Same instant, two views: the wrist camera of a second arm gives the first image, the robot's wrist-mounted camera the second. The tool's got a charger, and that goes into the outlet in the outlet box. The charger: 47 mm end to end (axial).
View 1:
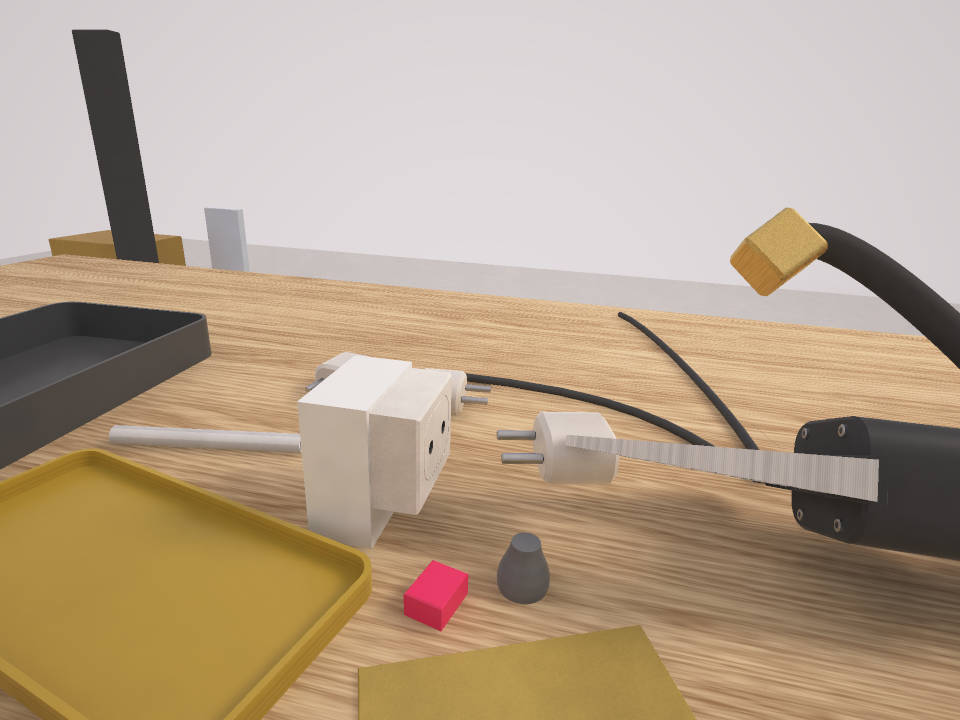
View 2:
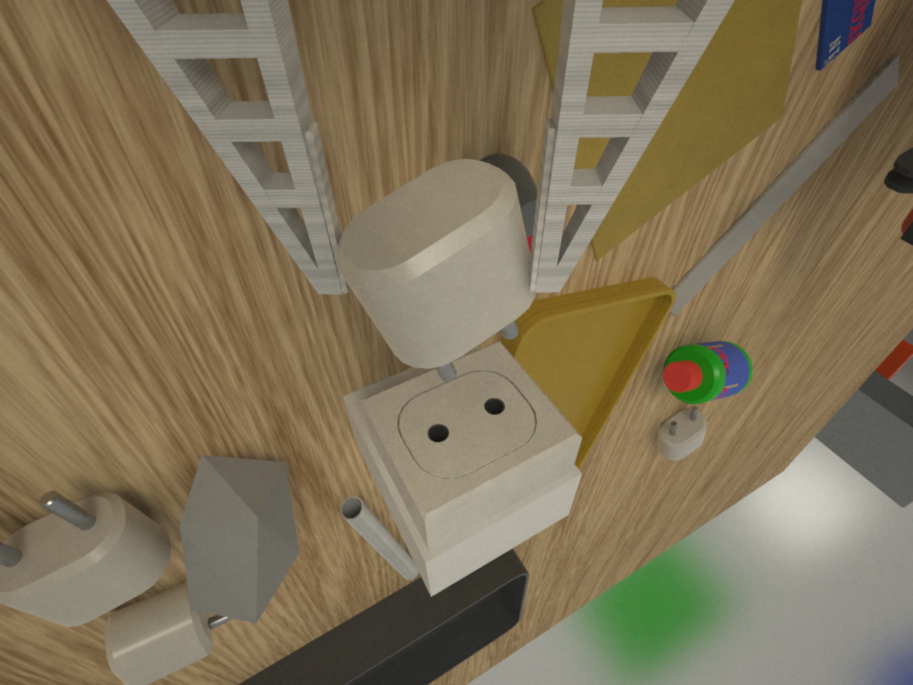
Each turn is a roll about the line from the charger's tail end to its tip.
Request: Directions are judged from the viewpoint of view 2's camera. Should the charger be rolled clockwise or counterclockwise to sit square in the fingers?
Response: clockwise
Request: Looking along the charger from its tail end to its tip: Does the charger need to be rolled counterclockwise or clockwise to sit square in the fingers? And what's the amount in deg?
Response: clockwise, 31°
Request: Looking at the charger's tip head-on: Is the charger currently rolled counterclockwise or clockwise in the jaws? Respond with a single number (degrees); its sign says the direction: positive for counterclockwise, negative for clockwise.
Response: -31
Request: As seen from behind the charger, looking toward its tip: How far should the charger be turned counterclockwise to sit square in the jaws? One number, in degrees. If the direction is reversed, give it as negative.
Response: -31
